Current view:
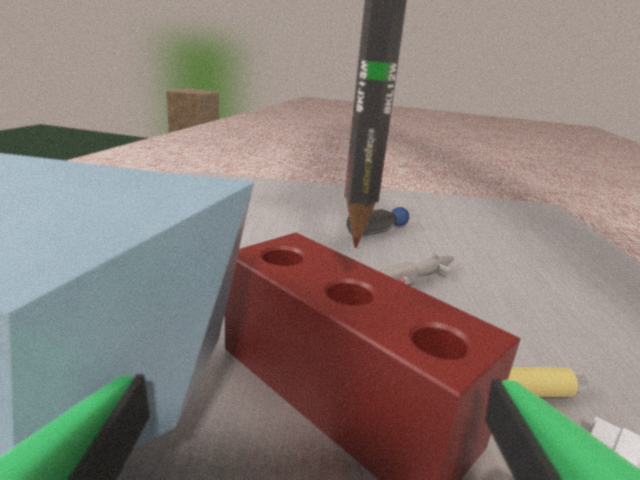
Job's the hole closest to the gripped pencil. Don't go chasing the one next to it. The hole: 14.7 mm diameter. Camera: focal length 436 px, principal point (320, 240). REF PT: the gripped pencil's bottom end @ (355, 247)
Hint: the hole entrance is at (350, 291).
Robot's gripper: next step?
It's lined up and straight, so guide it straight in.
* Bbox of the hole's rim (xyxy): [327, 280, 373, 303]
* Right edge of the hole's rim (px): (373, 294)
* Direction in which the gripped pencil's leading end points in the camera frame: [-0.08, 0.92, 0.39]
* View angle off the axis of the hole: 61°
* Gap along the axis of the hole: 15 mm
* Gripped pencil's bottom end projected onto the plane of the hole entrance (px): (350, 291)
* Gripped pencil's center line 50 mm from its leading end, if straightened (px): (377, 69)
